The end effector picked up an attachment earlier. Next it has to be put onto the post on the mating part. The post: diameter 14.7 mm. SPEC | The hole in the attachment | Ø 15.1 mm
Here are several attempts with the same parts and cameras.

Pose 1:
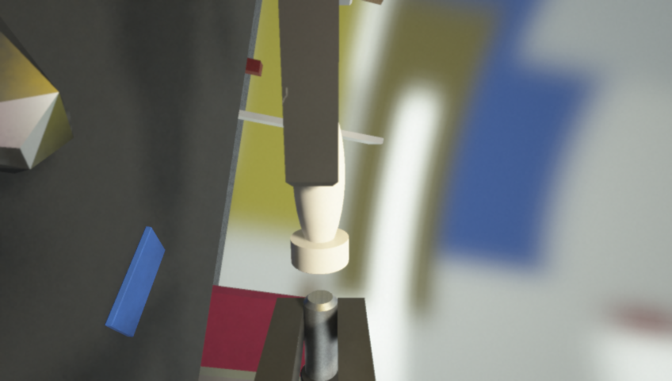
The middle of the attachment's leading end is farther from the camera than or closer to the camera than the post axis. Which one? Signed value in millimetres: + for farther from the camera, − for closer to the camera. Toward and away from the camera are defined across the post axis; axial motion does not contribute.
0.0

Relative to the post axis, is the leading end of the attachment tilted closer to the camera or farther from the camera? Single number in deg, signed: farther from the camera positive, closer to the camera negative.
0.0

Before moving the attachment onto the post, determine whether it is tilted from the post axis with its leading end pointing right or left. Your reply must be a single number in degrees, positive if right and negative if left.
0.0

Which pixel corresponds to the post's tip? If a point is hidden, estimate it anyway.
(320, 296)

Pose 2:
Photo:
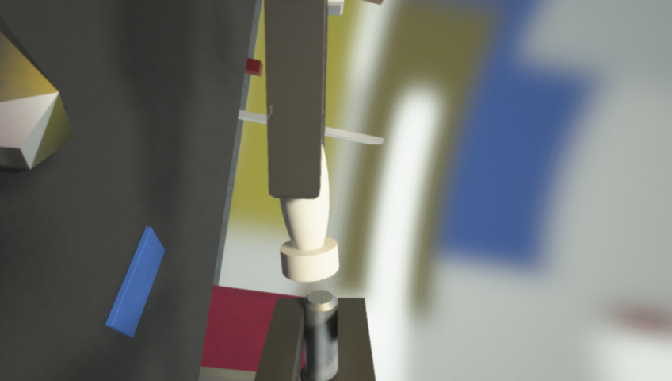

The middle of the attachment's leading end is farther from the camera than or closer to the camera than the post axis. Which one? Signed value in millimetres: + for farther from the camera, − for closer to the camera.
0.6

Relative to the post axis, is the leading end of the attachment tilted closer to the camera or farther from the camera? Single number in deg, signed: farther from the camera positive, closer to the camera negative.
-4.3

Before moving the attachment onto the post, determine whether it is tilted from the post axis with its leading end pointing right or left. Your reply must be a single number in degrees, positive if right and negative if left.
3.5

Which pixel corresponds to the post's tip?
(320, 296)

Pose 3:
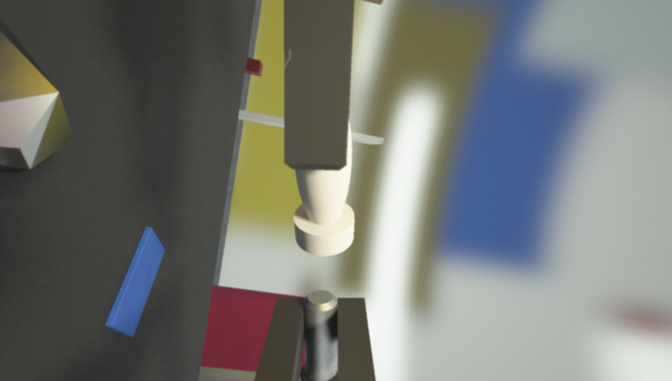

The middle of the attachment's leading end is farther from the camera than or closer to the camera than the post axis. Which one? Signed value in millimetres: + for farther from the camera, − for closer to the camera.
0.8

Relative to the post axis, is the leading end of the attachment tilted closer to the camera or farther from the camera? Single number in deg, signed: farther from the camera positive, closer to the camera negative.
18.8

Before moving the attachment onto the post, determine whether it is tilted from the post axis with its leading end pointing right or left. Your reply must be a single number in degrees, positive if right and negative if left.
0.7

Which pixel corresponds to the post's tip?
(320, 296)

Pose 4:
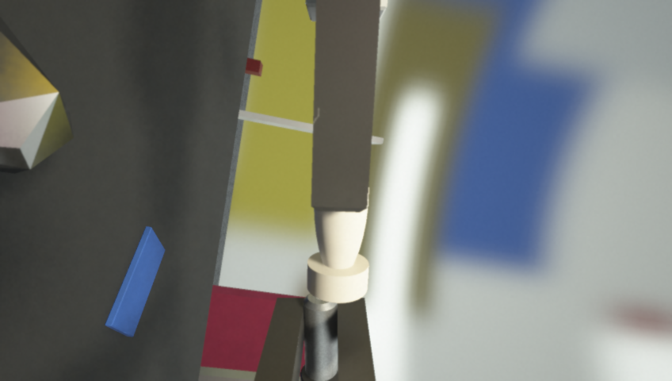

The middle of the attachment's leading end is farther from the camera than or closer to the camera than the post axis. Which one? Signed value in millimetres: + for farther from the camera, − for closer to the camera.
-9.4

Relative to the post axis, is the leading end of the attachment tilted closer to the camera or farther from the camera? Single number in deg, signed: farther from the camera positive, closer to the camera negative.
-2.0

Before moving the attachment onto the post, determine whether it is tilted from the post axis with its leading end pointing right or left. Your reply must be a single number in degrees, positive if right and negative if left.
-2.4

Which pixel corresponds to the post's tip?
(320, 296)

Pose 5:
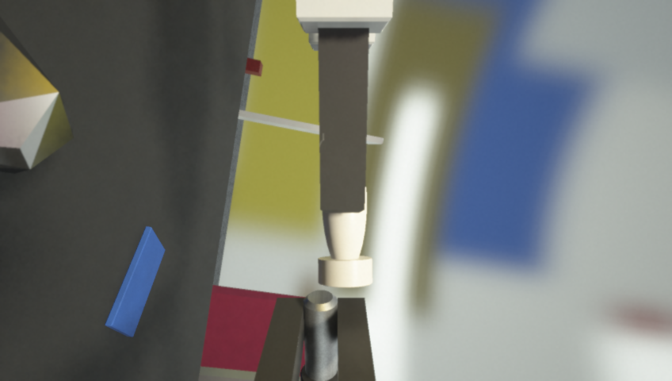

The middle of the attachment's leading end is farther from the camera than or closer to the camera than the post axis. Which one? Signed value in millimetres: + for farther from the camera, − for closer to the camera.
4.2

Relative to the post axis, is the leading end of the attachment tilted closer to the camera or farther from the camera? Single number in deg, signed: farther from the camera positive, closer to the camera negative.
-20.9

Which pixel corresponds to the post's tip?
(320, 296)

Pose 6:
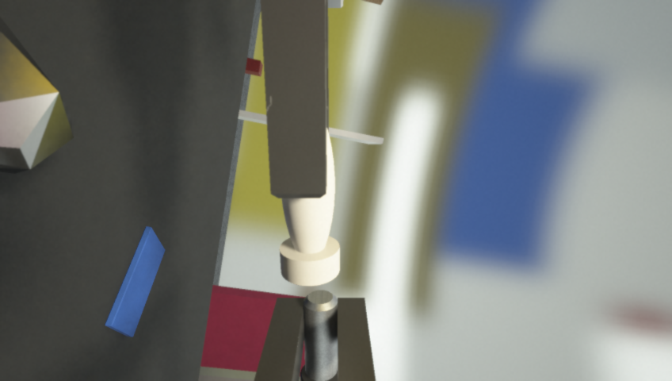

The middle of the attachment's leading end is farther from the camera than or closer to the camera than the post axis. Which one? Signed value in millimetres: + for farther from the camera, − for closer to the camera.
-3.4

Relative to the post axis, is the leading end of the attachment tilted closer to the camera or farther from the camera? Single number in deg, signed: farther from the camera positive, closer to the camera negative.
2.6

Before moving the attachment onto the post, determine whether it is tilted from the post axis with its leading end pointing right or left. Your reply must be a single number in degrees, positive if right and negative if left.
0.4

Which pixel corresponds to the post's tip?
(320, 296)
